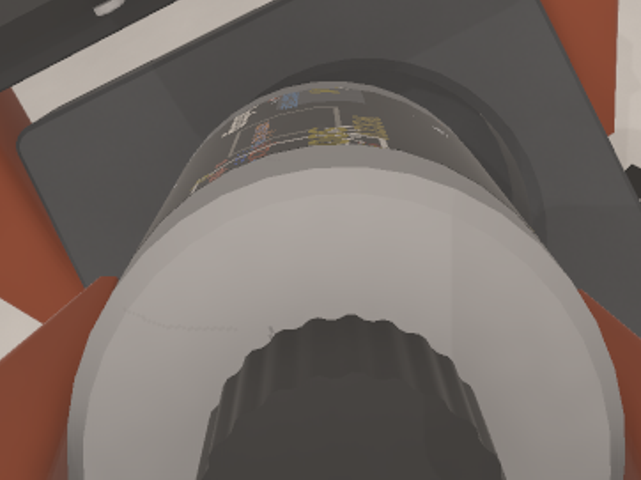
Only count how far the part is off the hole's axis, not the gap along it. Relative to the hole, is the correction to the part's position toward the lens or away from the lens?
Away from the lens
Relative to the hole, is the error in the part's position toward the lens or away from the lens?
Toward the lens
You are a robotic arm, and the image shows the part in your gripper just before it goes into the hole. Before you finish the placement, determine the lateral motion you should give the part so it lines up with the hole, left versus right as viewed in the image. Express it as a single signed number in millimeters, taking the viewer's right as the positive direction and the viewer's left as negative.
+6 mm
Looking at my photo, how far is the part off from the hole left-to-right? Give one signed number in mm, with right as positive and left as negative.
-6 mm
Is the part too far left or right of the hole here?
left
